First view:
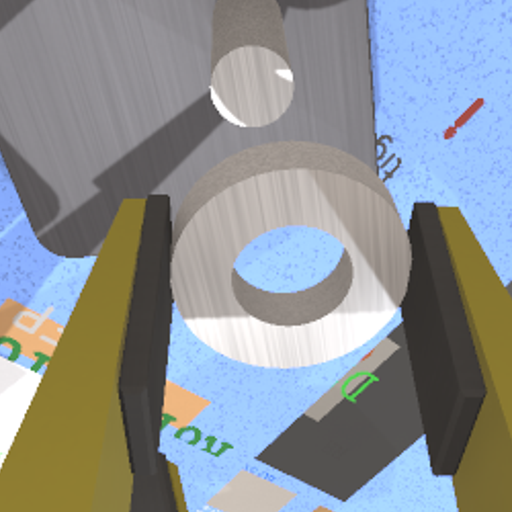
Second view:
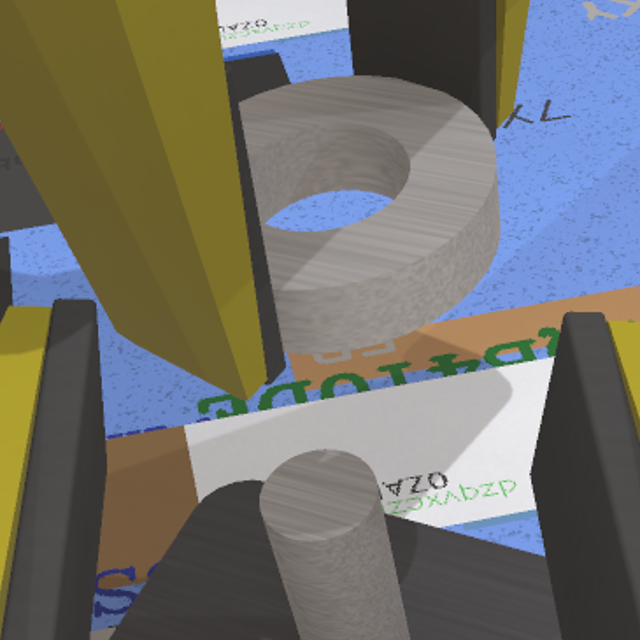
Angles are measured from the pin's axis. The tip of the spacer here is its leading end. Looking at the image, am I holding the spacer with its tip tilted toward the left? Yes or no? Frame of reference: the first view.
Yes
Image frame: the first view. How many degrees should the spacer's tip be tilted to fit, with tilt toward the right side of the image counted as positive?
2°
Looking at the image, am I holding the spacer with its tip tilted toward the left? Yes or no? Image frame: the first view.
Yes
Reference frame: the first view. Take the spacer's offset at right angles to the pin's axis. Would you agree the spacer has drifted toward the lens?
No
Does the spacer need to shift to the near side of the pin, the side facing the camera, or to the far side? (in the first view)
near
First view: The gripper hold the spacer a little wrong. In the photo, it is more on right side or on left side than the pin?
Right side
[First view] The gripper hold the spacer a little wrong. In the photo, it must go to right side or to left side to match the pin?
Left side
